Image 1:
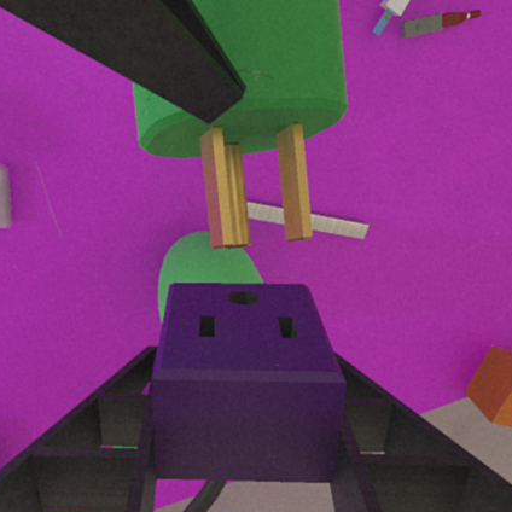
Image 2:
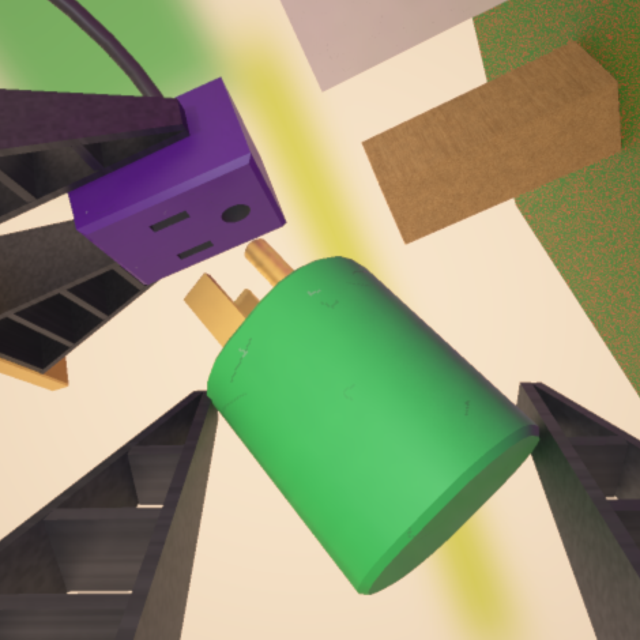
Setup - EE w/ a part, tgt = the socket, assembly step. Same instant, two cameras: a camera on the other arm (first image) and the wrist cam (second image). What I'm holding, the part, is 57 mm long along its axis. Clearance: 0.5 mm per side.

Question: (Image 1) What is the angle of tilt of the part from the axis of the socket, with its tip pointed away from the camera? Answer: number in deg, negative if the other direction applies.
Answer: -20
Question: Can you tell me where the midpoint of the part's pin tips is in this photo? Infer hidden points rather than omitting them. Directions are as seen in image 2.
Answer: (233, 272)
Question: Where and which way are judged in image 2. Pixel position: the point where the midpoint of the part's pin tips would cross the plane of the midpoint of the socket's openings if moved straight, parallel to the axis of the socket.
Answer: (216, 222)
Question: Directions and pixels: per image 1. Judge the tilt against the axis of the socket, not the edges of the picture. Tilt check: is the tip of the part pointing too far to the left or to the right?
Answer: right
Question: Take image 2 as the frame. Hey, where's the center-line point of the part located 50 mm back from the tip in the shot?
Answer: (424, 479)
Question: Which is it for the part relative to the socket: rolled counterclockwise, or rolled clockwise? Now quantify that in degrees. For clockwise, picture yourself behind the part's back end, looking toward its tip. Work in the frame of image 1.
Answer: Counterclockwise, 18°
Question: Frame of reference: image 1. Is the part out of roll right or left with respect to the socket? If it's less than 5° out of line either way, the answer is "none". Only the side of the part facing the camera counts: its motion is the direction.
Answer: Right
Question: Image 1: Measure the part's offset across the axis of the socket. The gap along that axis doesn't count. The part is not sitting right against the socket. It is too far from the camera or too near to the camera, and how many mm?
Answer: Too far from the camera, by 1.8 mm.
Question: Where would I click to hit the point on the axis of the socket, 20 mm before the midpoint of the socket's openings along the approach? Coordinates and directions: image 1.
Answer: (250, 194)
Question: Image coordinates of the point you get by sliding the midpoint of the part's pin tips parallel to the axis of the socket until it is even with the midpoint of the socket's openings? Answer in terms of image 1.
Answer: (246, 307)
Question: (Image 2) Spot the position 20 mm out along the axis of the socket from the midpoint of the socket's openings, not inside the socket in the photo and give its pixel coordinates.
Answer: (238, 317)
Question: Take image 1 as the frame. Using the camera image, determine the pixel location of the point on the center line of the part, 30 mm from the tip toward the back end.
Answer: (230, 58)
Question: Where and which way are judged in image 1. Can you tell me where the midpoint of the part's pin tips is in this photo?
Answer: (249, 246)
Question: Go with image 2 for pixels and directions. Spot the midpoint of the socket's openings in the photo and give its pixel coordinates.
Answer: (207, 225)
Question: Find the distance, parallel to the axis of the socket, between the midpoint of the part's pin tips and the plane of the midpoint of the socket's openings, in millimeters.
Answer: 11.1 mm
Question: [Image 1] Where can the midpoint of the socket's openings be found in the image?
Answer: (245, 312)
